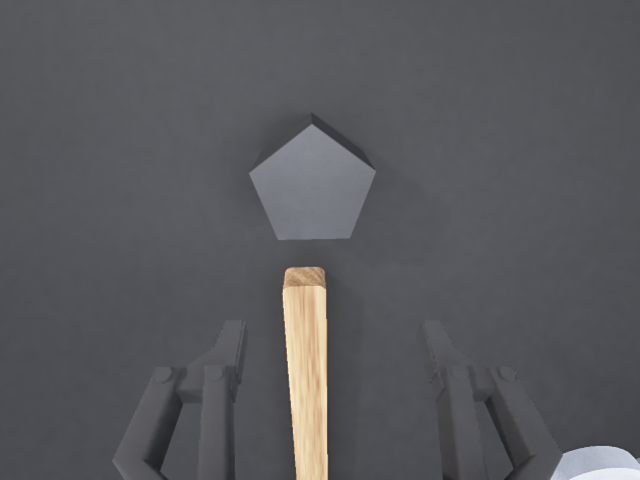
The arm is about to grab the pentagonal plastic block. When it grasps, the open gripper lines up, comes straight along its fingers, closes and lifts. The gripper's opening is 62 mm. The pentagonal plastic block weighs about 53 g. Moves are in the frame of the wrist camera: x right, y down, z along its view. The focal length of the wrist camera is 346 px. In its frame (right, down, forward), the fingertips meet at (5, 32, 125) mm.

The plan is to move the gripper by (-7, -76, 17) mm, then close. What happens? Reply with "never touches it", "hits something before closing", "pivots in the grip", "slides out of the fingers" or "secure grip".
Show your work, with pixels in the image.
Open fingertips: (239, 129) and (389, 133)
Their height above the table: 21 mm
Way in: clear.
The fingers overlap it by 18 mm from their tips.
They meet a corner or a slope.
That's too steep for friction to hold.
Answer: slides out of the fingers
